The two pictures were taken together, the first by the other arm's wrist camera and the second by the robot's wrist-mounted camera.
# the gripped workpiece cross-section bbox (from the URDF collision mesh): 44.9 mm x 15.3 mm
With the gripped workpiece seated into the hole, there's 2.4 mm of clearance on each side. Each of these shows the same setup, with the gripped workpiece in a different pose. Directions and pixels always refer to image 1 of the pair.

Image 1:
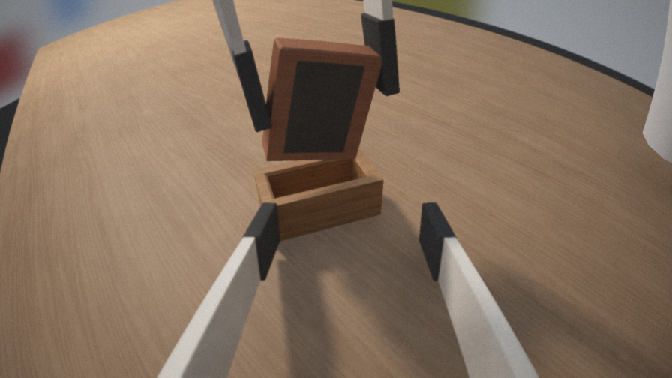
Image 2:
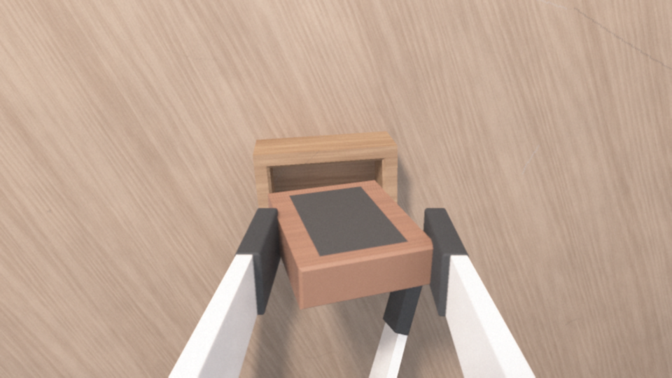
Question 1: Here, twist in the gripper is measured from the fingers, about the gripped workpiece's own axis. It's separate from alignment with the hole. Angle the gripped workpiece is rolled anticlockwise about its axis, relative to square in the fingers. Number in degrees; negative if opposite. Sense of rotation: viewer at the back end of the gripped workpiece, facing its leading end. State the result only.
-1
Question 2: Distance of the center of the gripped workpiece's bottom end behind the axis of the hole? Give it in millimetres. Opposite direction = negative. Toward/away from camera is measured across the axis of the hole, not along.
-1.8
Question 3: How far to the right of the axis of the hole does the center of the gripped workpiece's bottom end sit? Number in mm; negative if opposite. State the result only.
-3.1
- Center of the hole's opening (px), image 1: x=316, y=174

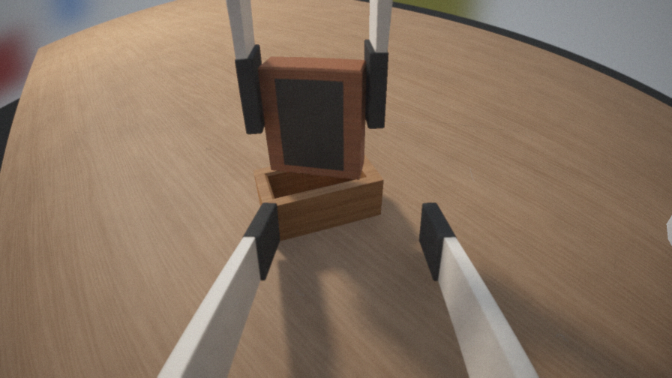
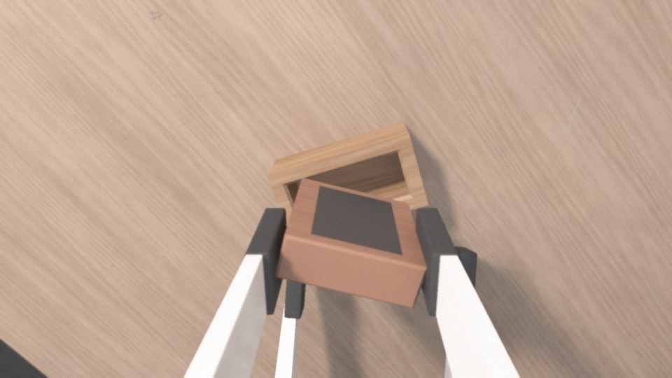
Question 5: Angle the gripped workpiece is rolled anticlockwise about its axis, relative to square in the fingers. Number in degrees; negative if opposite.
-14
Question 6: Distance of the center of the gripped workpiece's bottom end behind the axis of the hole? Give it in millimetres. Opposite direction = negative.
-4.0
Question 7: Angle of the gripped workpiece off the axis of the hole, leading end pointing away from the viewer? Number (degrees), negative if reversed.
0
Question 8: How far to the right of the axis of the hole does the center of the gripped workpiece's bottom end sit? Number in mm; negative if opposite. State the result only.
1.0
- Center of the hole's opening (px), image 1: x=316, y=174
